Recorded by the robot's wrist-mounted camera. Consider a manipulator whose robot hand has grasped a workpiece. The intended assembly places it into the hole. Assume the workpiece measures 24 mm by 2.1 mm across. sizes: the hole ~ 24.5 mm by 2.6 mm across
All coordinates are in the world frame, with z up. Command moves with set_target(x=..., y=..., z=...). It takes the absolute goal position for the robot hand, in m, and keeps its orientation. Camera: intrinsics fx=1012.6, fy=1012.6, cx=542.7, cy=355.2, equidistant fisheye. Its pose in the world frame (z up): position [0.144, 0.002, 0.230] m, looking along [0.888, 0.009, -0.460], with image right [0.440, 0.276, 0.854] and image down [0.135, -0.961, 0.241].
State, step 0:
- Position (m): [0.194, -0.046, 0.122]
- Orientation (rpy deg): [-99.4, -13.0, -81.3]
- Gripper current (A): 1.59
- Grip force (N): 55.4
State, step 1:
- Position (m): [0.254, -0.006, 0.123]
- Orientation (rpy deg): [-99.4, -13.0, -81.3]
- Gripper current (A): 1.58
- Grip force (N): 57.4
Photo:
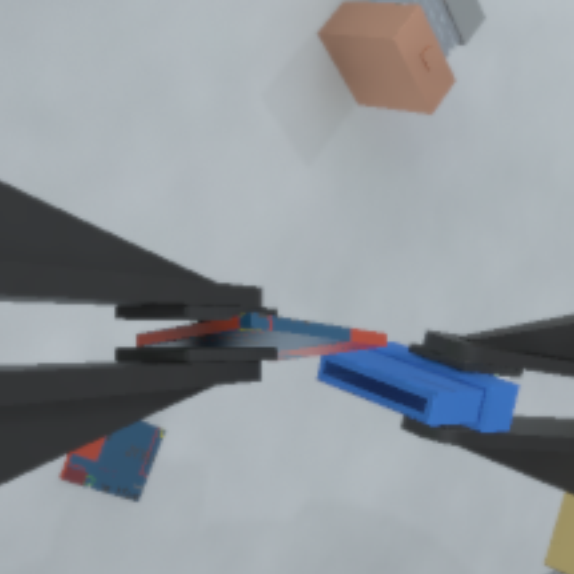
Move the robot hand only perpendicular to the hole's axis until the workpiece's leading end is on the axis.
set_target(x=0.255, y=-0.012, z=0.124)
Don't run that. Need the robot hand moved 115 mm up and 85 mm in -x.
set_target(x=0.169, y=-0.006, z=0.238)
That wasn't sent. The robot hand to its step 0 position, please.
set_target(x=0.194, y=-0.046, z=0.122)
